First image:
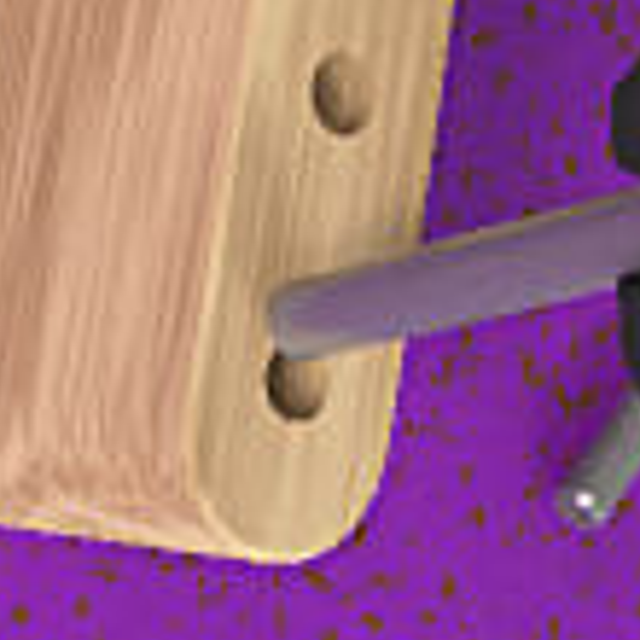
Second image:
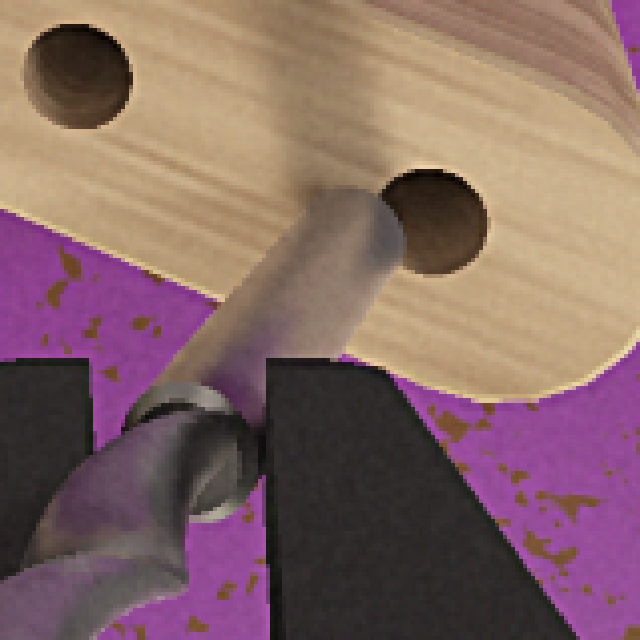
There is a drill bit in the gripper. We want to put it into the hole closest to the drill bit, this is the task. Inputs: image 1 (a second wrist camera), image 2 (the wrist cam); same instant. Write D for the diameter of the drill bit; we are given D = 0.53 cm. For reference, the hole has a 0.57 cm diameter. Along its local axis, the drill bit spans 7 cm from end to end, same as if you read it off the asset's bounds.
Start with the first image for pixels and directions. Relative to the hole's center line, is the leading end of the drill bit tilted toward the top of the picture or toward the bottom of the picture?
Down
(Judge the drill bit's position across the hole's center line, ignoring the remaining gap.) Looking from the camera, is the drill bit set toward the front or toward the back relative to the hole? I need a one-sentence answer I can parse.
It is set toward the front.
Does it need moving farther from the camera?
Yes.
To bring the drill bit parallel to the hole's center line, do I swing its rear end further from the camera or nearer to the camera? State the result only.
Nearer
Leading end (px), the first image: (289, 323)
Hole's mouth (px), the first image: (298, 379)
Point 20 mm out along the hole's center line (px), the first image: (530, 386)
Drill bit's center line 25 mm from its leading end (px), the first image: (608, 241)
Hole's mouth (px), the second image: (430, 222)
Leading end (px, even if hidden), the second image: (353, 236)
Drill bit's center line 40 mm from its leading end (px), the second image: (114, 548)
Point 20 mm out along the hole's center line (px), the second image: (435, 411)
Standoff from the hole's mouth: 0.6 mm
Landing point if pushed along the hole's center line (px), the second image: (353, 231)
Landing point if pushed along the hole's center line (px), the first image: (283, 323)
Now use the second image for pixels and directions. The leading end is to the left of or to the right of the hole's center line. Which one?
Left
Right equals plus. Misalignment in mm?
-3.8 mm
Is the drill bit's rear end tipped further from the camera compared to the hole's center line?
No
